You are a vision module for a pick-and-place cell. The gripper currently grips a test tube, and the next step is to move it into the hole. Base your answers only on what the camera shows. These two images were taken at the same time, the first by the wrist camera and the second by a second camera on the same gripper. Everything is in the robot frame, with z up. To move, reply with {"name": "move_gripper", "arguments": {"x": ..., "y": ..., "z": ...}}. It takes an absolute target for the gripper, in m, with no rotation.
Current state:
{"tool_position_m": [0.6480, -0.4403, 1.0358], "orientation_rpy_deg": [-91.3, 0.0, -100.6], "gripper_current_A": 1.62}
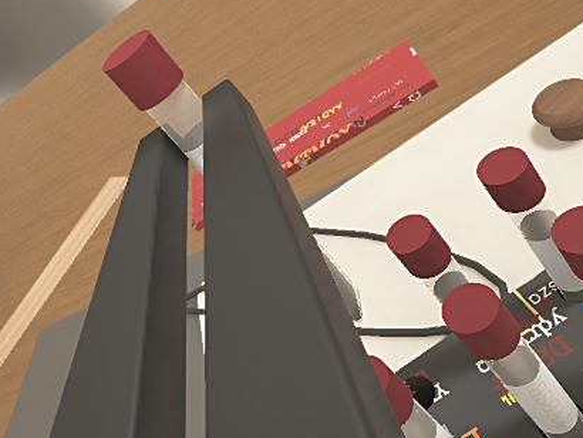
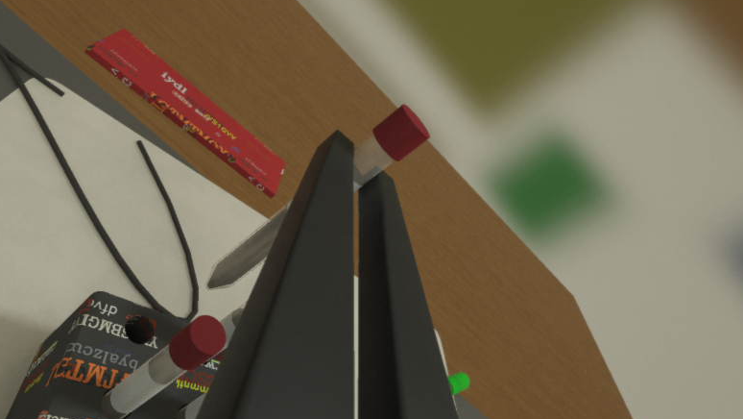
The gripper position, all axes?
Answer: [0.6480, -0.4403, 1.0358]

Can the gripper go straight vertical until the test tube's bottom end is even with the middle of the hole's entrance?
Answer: {"name": "move_gripper", "arguments": {"x": 0.6480, "y": -0.4403, "z": 0.9968}}
